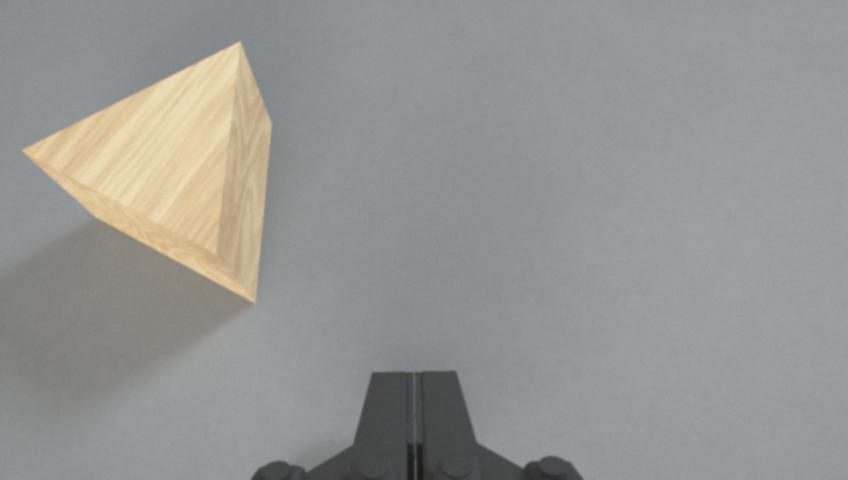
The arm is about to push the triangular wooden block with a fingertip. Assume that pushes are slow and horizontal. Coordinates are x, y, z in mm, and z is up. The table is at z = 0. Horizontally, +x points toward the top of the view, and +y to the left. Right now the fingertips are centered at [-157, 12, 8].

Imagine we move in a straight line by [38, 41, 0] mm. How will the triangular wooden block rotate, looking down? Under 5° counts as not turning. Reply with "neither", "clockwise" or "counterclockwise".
clockwise

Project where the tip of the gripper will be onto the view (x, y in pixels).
[237, 247]
